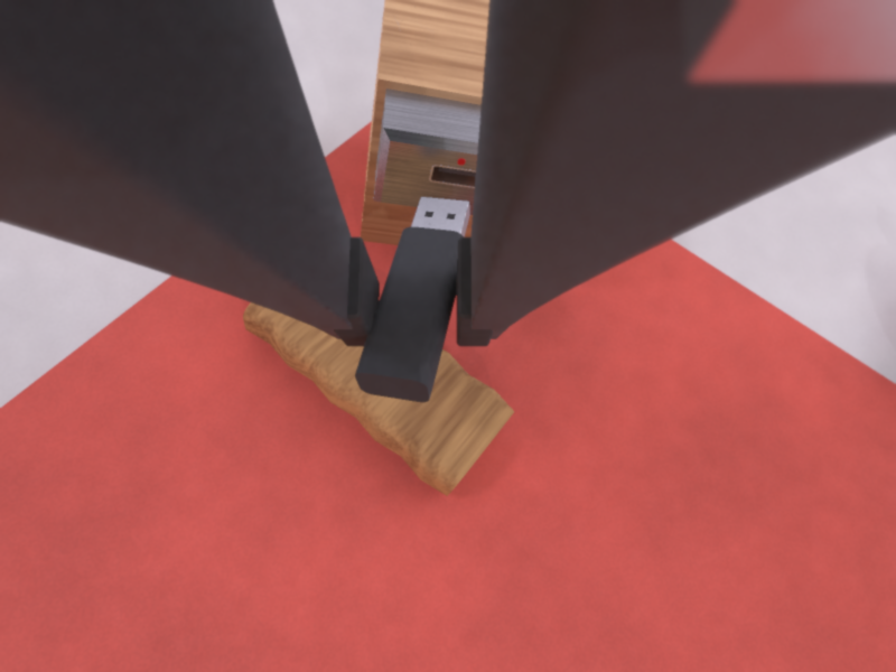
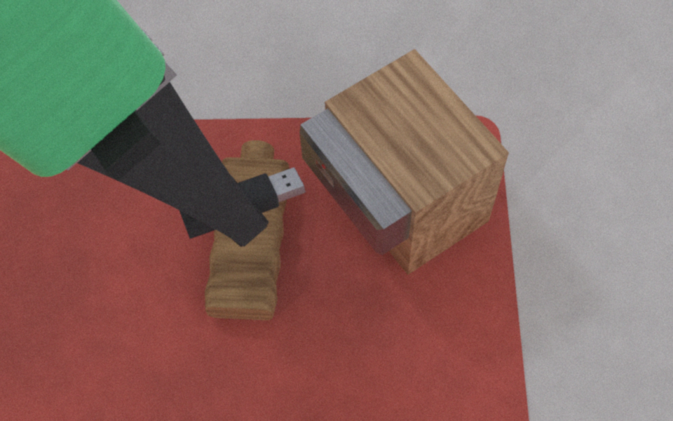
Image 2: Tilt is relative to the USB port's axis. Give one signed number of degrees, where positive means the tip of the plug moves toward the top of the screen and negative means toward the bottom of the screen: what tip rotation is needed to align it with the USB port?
11.4
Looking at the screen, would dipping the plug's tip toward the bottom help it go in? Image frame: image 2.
No
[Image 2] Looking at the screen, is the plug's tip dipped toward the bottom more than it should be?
Yes
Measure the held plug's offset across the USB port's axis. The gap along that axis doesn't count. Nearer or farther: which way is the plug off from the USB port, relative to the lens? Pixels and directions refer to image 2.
Farther
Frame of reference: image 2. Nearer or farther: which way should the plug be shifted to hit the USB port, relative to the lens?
Nearer
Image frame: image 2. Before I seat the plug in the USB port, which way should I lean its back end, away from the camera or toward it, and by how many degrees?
Toward the camera, by 4.6 degrees.
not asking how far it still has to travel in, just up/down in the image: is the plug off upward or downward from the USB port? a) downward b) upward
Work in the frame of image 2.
b
